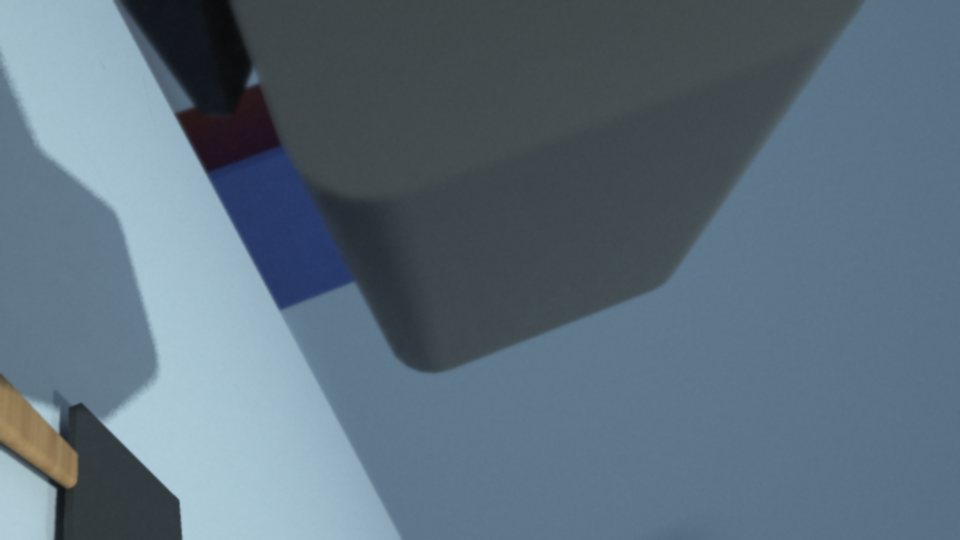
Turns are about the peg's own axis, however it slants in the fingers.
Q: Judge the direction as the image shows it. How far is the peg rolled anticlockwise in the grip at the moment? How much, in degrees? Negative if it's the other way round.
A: 21.8
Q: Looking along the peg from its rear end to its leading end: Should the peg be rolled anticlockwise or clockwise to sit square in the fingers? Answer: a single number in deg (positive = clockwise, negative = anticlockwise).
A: 21.8
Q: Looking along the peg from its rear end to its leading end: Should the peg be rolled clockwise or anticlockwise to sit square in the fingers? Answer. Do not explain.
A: Clockwise
